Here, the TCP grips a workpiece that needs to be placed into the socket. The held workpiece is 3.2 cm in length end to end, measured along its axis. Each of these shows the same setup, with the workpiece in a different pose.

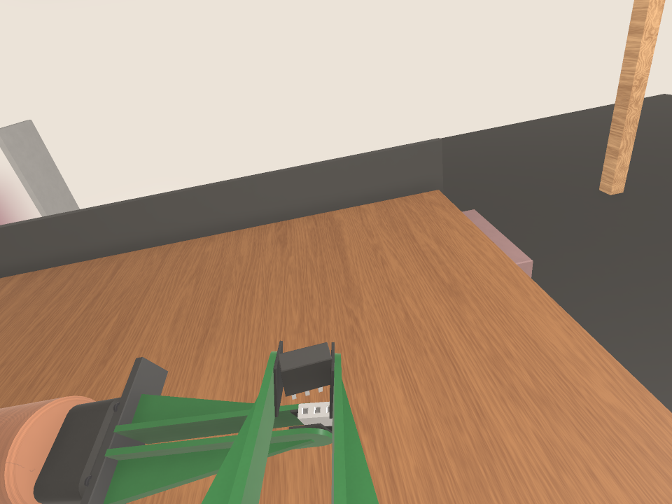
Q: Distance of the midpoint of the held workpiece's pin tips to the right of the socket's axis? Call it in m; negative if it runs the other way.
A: -0.0009
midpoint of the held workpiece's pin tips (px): (307, 393)
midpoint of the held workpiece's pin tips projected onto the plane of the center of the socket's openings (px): (315, 403)

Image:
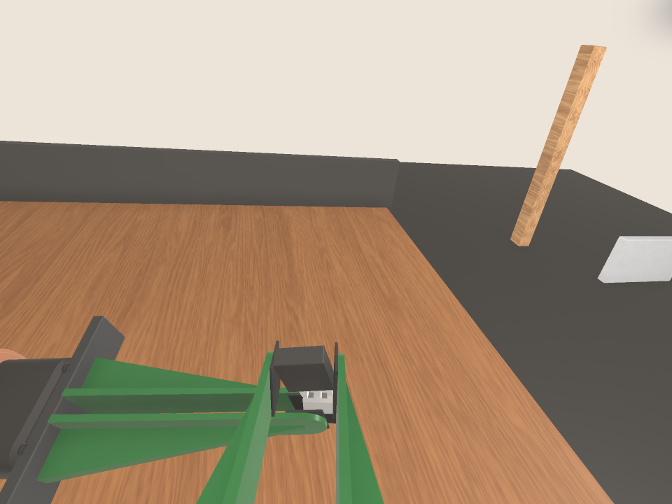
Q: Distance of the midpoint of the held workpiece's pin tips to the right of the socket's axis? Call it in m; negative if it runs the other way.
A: -0.0026
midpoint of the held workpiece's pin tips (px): (317, 394)
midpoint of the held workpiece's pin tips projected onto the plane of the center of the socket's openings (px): (317, 395)

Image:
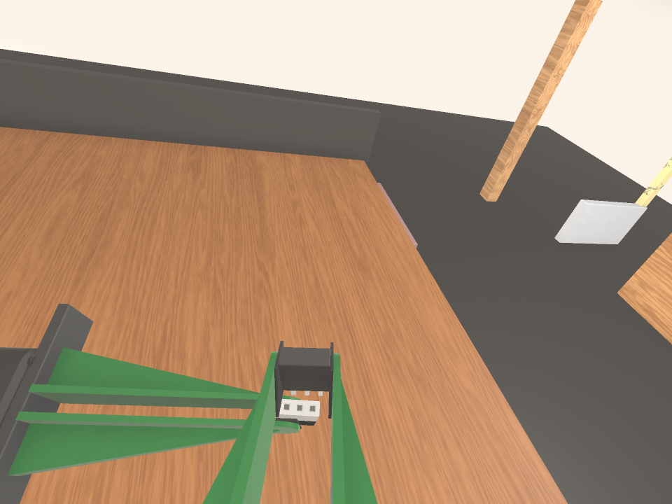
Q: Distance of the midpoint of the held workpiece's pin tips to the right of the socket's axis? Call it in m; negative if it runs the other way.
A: 0.0021
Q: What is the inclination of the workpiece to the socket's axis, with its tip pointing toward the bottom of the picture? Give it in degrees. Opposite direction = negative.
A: 8
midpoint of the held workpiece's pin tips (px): (307, 393)
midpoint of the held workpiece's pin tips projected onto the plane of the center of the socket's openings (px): (305, 399)

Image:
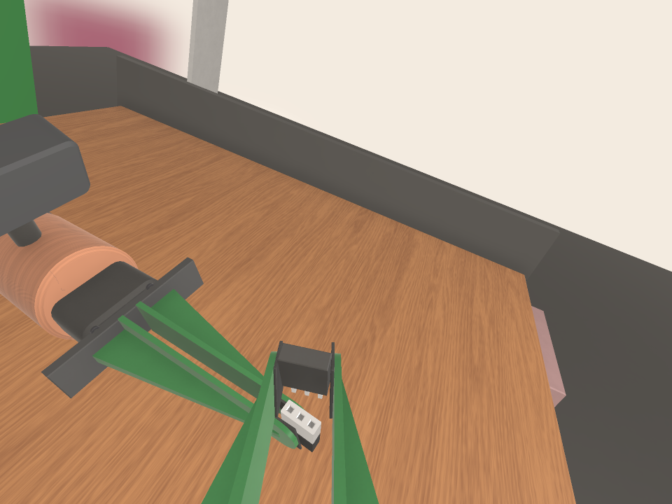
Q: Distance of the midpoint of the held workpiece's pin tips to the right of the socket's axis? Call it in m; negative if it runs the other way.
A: 0.0025
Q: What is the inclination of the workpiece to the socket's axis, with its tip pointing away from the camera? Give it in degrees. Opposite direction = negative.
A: 2
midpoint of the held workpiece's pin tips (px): (307, 393)
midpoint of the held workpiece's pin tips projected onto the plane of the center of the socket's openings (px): (307, 404)

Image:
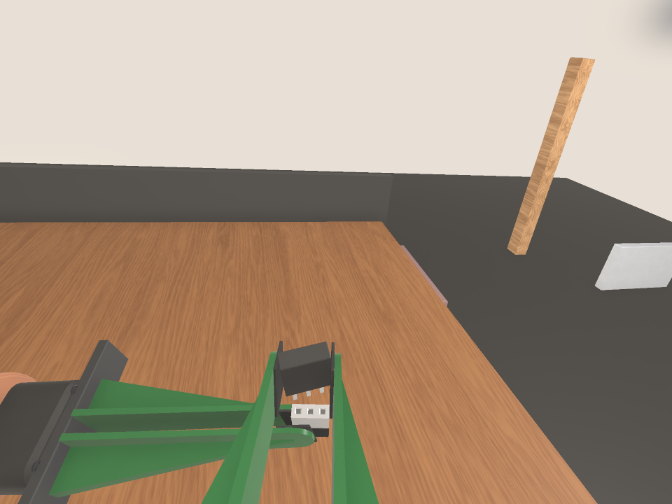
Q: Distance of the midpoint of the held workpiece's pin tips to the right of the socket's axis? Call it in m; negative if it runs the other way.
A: -0.0003
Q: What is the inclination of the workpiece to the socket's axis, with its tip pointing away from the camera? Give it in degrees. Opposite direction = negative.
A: 2
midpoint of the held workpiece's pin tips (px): (308, 394)
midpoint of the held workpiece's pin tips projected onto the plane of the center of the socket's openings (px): (309, 415)

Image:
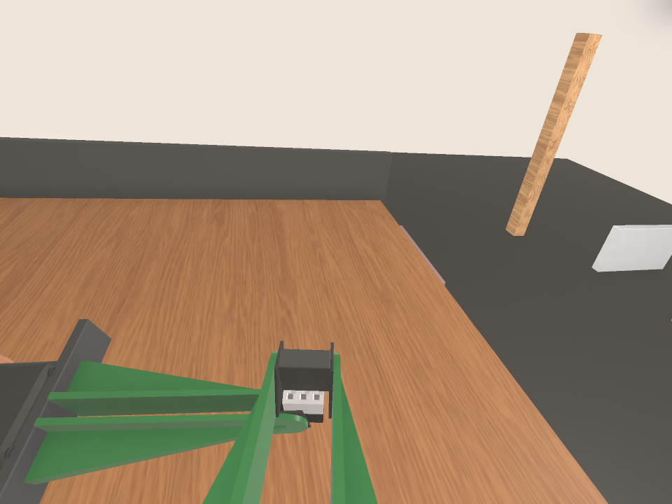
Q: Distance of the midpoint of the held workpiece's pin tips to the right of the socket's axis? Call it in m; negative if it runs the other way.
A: 0.0016
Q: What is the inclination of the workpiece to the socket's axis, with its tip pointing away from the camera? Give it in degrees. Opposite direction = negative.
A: 2
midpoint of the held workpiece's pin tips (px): (307, 392)
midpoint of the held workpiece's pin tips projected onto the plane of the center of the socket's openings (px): (307, 396)

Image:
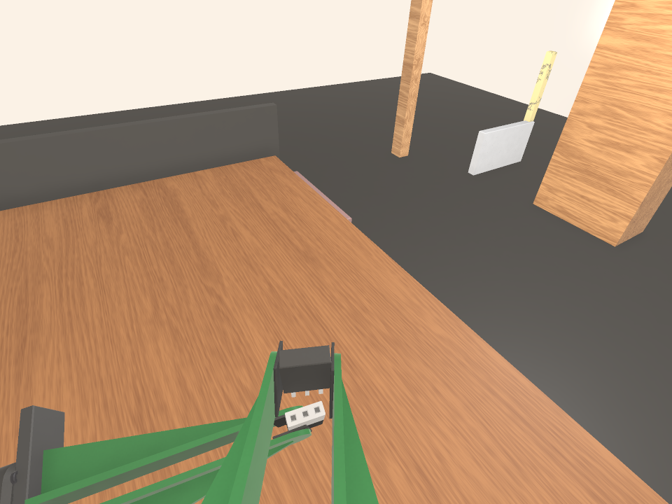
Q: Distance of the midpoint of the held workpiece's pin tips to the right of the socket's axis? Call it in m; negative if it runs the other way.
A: 0.0002
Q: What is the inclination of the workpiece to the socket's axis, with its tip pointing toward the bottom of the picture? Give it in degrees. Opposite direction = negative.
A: 7
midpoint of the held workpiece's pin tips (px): (307, 393)
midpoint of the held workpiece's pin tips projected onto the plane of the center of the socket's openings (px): (306, 403)
